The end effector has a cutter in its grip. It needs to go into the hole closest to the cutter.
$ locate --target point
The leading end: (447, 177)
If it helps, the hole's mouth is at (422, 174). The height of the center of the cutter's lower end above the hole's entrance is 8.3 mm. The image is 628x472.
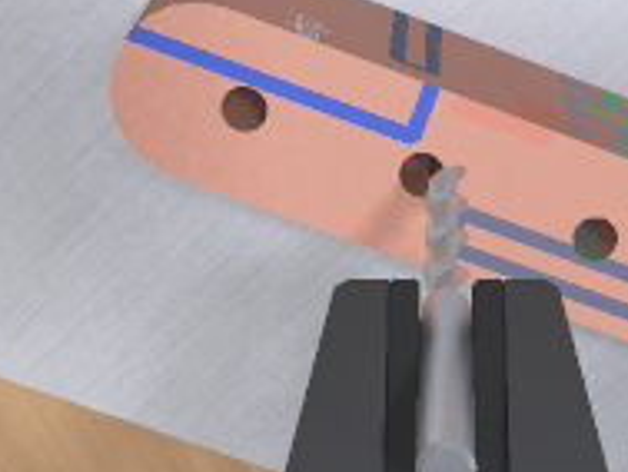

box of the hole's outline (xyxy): [399, 152, 445, 197]
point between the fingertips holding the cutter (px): (446, 300)
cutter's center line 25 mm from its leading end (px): (446, 277)
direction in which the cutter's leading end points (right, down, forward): [0.00, -0.41, 0.91]
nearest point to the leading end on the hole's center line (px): (421, 203)
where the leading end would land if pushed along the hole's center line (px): (447, 149)

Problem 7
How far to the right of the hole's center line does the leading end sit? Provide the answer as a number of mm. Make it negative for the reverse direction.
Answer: +2.2

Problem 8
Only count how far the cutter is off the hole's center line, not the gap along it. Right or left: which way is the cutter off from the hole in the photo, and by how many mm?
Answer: Right, 2.2 mm

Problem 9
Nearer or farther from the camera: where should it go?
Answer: farther

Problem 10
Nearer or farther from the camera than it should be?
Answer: nearer
